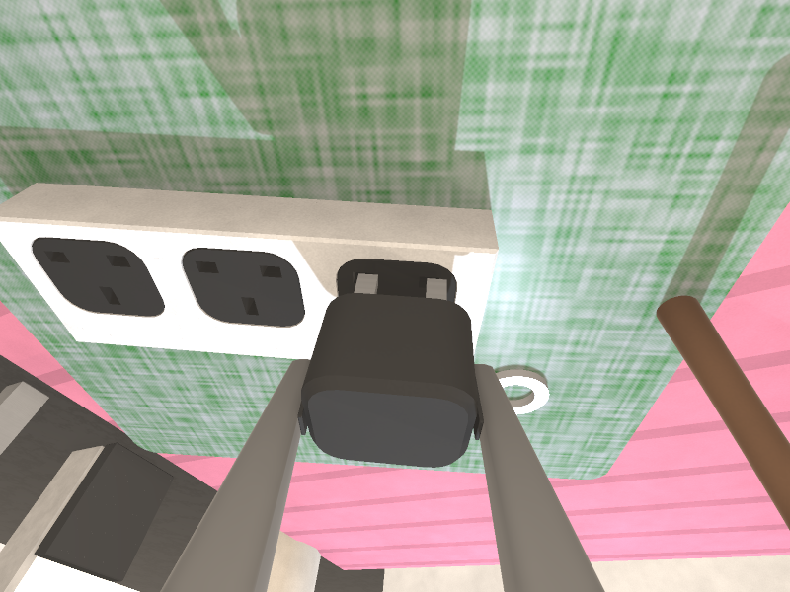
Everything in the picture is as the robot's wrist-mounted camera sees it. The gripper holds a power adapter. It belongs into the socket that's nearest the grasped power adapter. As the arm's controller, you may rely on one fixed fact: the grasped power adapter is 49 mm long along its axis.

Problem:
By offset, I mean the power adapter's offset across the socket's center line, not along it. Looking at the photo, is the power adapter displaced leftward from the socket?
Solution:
No

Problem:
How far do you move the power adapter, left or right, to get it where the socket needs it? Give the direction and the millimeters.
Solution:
2.0 mm left

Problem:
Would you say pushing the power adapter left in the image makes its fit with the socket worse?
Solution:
No

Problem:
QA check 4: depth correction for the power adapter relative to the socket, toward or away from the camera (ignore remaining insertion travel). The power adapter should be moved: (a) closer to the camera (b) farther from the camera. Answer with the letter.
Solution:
b

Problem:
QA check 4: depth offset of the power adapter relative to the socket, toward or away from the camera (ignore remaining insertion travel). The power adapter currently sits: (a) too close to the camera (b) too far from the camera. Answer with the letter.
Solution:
a

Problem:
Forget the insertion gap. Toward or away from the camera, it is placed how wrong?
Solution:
Too much toward the camera
